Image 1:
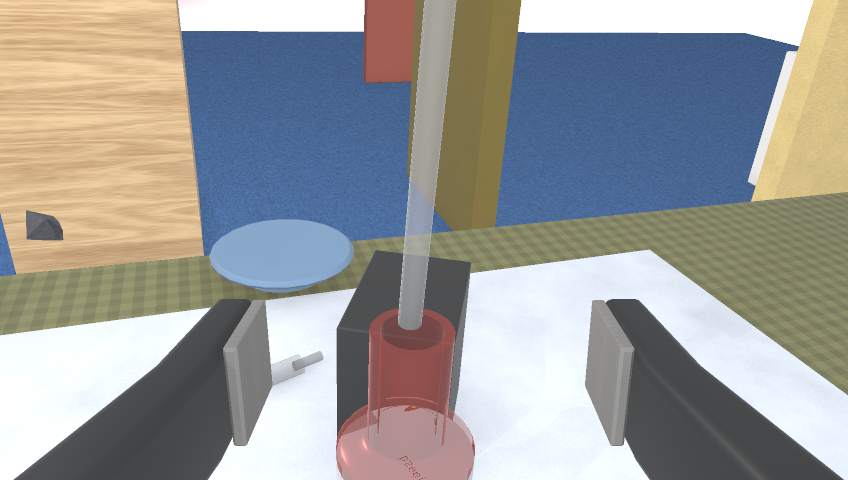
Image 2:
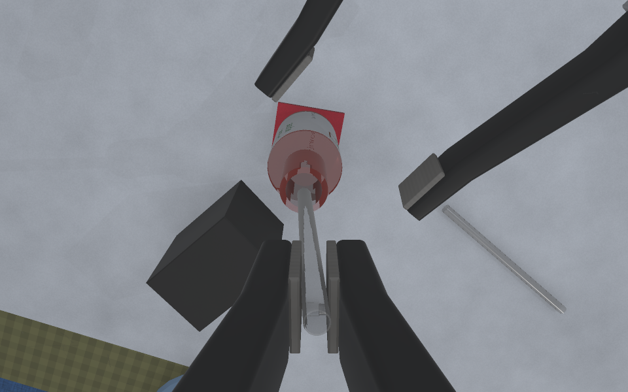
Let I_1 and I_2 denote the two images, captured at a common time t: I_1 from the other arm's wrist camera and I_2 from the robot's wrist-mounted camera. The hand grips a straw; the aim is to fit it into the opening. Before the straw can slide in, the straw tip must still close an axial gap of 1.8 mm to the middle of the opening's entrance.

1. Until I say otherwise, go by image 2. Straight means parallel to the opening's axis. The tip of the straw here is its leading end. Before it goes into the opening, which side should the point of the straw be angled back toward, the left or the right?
It should be angled back toward the right.
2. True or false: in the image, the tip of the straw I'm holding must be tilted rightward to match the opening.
True
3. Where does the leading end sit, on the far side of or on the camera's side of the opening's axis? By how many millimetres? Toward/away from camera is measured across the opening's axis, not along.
Far side, 1.0 mm
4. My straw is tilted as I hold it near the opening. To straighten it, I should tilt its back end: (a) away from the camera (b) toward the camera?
a
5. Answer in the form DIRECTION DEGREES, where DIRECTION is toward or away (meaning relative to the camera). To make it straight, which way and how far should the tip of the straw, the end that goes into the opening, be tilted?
toward 5
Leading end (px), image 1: (409, 322)
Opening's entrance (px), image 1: (412, 330)
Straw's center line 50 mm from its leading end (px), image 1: (429, 119)
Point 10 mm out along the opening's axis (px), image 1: (414, 293)
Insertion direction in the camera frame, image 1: [-0.06, 0.89, 0.46]
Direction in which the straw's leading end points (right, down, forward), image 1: [-0.09, 0.84, 0.53]
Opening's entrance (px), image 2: (303, 190)
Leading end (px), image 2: (304, 194)
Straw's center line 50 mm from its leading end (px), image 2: (307, 230)
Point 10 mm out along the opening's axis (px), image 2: (303, 198)
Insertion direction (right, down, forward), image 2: [0.00, -0.32, 0.95]
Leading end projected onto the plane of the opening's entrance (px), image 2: (304, 193)
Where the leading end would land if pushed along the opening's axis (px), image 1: (409, 328)
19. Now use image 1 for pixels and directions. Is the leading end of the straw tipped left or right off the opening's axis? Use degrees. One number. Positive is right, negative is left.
-2
